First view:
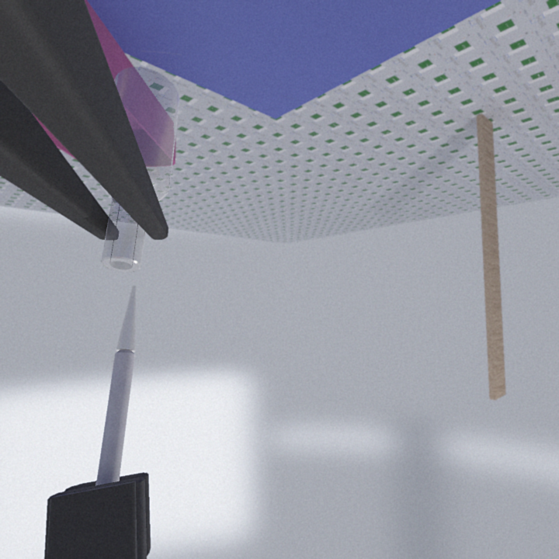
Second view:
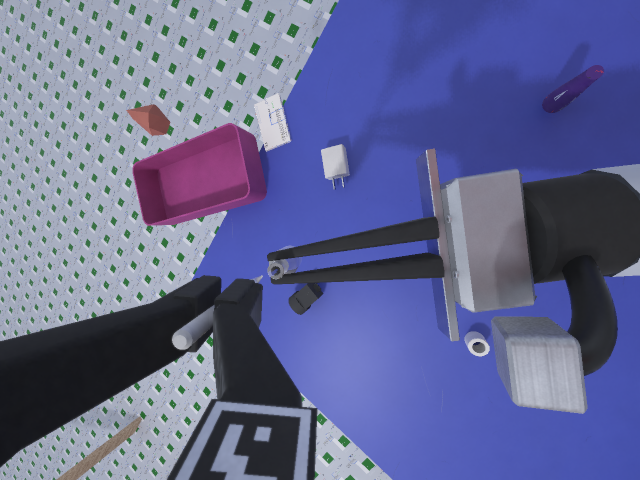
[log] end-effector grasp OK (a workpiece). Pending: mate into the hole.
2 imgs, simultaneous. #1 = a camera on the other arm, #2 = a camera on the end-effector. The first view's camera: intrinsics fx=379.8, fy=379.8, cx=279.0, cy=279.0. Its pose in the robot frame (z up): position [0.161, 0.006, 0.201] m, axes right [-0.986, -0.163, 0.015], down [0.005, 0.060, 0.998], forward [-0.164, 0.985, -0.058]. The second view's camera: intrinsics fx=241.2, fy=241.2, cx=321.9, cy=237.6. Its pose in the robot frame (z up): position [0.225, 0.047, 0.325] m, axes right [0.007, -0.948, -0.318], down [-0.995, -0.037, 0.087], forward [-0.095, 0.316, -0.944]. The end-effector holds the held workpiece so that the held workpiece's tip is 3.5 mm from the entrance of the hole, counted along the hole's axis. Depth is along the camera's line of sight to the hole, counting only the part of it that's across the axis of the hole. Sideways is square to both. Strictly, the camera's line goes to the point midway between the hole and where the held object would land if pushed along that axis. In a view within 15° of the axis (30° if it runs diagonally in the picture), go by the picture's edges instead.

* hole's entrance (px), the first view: (121, 265)
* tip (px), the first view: (134, 286)
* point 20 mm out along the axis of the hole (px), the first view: (110, 331)
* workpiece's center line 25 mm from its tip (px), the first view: (123, 367)
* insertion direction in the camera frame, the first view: [-0.02, -0.93, 0.37]
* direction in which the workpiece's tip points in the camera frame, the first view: [-0.02, -0.93, 0.37]
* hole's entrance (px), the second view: (275, 271)
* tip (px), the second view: (262, 276)
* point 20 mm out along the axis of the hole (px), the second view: (268, 277)
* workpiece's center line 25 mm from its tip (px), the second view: (250, 285)
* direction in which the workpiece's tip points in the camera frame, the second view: [0.00, -0.04, 1.00]
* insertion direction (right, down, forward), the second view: [0.00, -0.04, 1.00]
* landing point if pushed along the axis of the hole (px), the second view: (263, 275)
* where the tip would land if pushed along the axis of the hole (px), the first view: (135, 276)
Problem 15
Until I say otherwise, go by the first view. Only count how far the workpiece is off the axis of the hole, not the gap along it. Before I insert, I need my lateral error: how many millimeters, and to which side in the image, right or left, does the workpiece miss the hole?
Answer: 4.6 mm, right
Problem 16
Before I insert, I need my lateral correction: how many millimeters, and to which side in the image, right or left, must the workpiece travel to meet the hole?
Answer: 4.6 mm, left
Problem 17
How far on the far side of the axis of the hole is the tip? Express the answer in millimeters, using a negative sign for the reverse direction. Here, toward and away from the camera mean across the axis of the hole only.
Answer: +6.9
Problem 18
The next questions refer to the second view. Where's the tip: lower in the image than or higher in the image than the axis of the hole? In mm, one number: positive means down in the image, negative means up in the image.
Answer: +2.6
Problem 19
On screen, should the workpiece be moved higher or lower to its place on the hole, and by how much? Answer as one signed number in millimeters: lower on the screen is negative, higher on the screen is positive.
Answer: +2.6 mm
